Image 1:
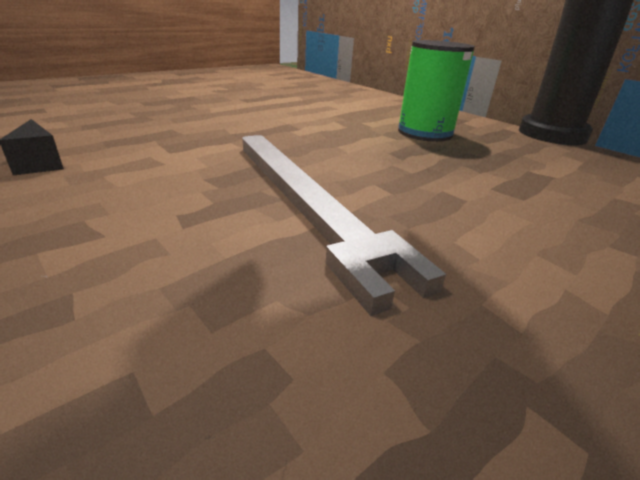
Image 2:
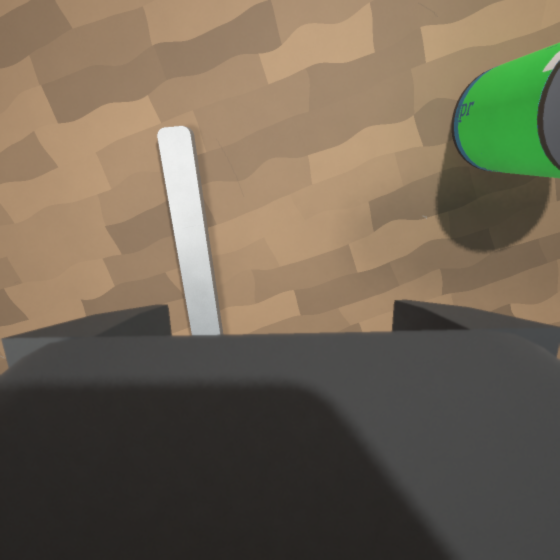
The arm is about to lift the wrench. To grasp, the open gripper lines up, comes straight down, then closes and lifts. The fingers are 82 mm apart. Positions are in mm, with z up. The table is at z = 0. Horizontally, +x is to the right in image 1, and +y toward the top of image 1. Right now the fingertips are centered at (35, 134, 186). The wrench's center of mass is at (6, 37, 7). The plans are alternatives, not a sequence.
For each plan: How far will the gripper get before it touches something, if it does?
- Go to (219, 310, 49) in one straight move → About 161 mm
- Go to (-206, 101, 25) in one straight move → About 278 mm
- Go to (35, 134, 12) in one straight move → All the way
